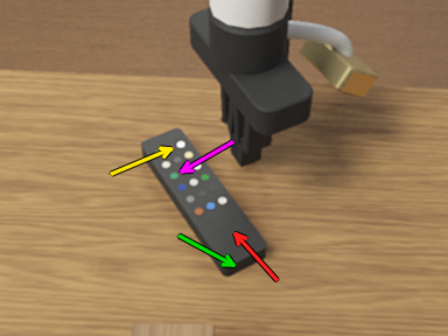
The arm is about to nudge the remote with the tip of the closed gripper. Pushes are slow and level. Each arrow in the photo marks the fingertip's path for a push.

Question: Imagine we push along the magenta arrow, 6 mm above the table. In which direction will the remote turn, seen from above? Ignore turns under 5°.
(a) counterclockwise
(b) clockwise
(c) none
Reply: a
